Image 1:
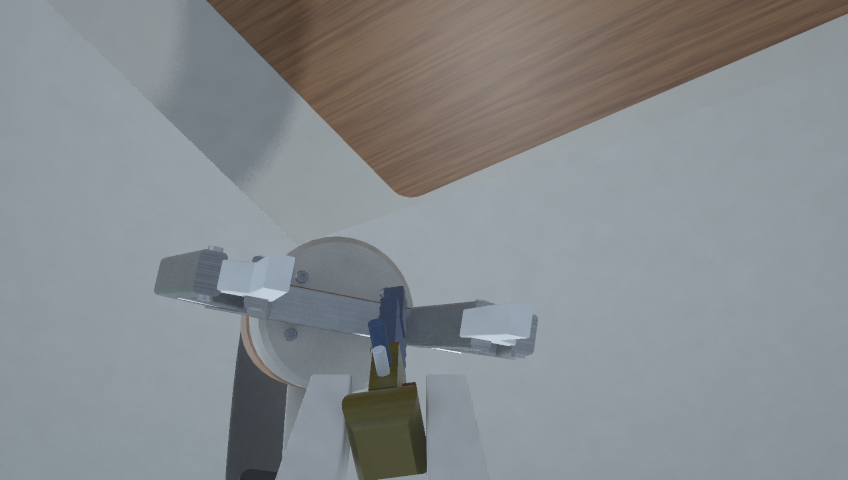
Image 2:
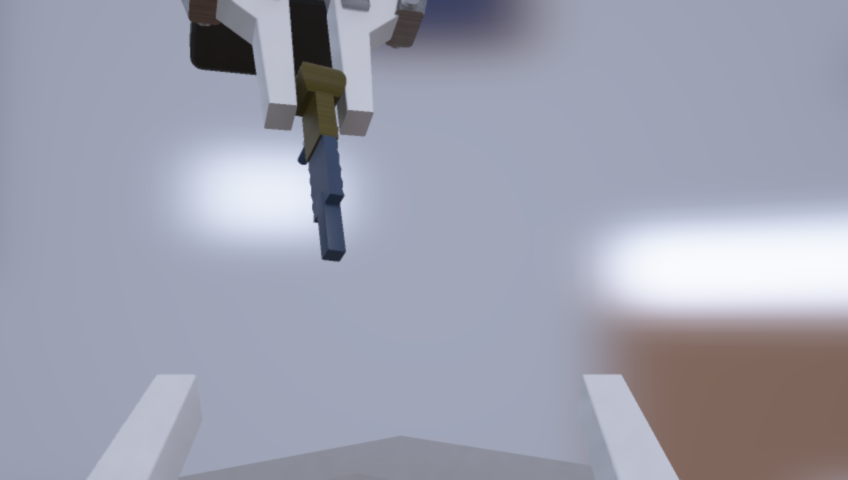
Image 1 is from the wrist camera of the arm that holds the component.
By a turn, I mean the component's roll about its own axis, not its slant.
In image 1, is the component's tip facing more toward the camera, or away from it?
Away
